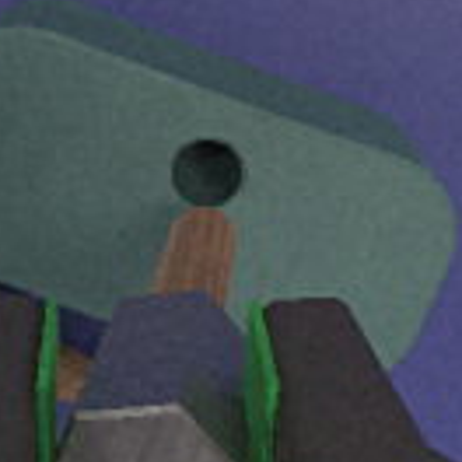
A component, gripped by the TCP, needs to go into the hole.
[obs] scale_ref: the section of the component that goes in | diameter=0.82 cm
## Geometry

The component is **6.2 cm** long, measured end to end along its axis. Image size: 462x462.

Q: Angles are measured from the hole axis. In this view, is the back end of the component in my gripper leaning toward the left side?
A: Yes

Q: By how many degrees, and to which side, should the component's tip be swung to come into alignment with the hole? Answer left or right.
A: 4 degrees, left

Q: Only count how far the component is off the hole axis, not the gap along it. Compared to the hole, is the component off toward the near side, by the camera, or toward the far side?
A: Toward the far side, 4.5 mm.

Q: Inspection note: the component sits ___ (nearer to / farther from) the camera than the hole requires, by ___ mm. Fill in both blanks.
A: Farther from, 4.5 mm
